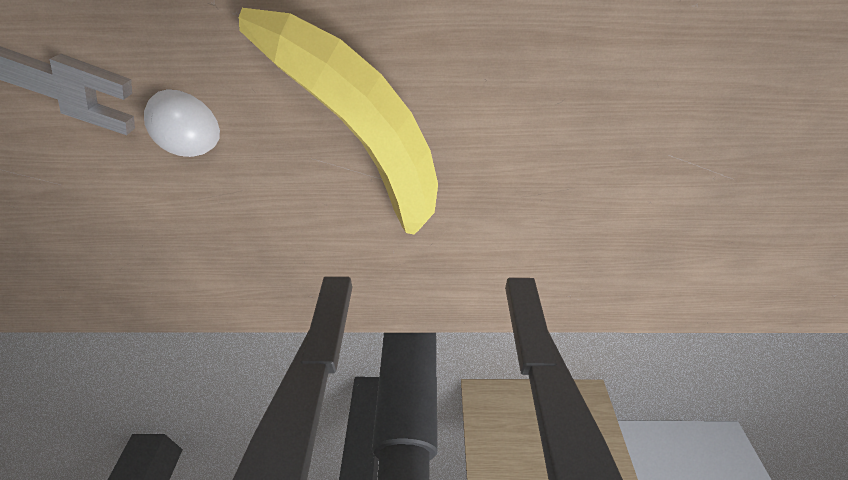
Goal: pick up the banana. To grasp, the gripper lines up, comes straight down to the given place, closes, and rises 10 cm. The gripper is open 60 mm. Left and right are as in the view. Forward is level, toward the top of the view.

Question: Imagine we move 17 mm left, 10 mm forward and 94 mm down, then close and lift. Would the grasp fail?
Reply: Yes.

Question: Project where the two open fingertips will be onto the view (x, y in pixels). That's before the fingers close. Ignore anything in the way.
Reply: [343, 141] and [452, 141]

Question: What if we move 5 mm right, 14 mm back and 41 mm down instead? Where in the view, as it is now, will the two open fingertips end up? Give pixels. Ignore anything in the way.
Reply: [378, 237] and [500, 238]

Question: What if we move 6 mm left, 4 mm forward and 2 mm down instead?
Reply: [335, 271] and [490, 272]
